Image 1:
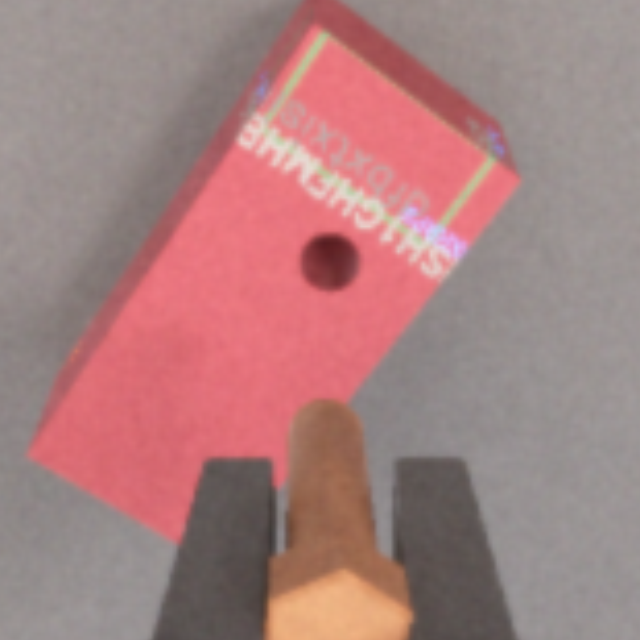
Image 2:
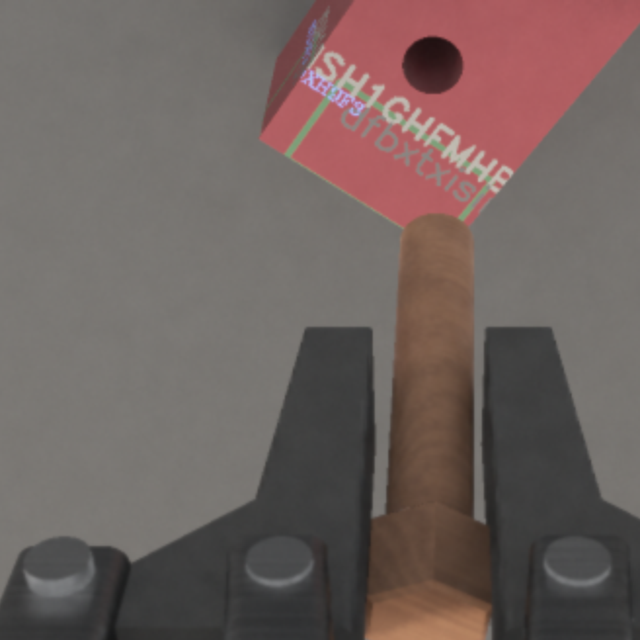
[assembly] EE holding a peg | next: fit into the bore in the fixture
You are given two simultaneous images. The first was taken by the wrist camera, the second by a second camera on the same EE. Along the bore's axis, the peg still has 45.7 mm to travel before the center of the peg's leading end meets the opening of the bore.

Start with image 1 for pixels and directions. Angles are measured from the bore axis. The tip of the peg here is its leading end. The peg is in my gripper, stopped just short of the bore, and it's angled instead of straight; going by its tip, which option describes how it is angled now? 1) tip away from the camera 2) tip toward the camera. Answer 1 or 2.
1
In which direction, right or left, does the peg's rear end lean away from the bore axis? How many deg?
Right, 0.9°
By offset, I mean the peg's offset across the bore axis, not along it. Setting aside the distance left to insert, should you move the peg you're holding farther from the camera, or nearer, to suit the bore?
Nearer
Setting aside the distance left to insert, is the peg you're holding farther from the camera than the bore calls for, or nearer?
Farther
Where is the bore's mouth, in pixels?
(330, 262)
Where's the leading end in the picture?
(325, 432)
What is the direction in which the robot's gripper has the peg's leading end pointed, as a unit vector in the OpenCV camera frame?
[-0.02, -0.41, 0.91]
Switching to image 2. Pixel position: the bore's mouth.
(432, 65)
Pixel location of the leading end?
(437, 238)
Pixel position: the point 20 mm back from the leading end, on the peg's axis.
(433, 374)
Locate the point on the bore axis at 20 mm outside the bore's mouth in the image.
(432, 135)
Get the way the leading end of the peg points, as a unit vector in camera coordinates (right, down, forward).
[0.02, -0.75, 0.66]
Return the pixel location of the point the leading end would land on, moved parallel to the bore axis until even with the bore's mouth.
(437, 56)
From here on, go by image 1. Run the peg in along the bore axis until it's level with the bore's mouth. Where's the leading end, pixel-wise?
(325, 271)
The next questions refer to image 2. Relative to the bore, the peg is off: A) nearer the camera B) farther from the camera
A
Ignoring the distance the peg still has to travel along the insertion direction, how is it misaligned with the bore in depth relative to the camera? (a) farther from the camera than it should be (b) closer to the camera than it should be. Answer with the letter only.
b
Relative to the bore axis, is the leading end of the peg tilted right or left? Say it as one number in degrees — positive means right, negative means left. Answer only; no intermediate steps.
+0.9
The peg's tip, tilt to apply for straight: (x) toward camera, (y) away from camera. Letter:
y
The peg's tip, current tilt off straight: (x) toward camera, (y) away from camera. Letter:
x
